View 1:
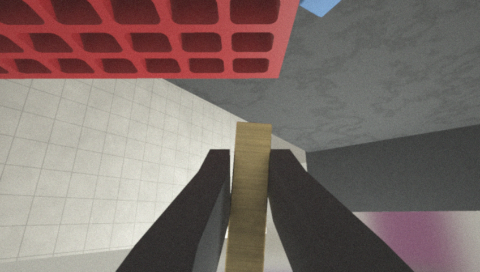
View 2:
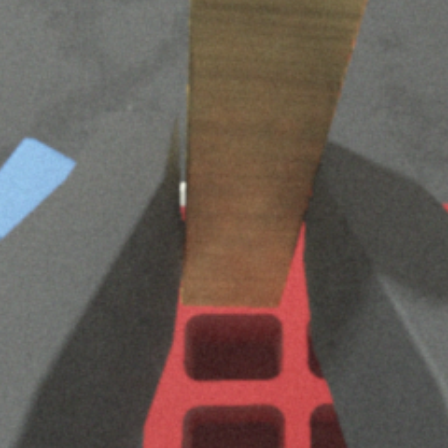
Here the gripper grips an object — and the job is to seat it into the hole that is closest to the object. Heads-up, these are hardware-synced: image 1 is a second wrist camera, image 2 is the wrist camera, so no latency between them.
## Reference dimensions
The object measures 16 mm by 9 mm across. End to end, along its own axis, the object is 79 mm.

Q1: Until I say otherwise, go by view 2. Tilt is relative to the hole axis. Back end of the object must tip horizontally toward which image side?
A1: Left
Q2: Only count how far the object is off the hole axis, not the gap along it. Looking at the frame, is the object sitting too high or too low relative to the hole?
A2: Too high
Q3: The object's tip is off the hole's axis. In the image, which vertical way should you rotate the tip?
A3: Up
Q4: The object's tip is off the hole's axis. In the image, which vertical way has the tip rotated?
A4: Down
